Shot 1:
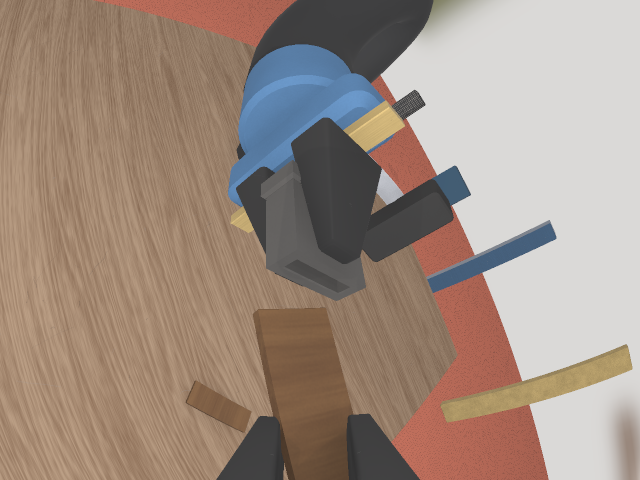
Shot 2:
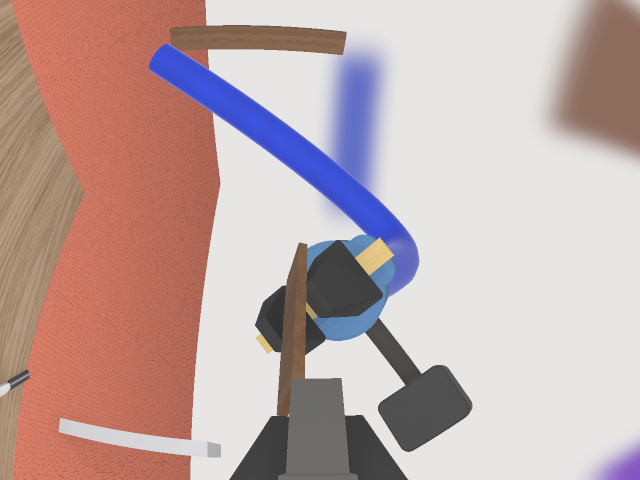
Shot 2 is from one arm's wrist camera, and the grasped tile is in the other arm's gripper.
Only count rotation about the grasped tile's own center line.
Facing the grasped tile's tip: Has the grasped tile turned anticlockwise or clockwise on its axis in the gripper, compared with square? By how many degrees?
anticlockwise, 33°
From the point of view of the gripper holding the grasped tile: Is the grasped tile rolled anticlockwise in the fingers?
no
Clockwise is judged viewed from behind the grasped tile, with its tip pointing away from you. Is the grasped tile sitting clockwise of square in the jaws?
yes
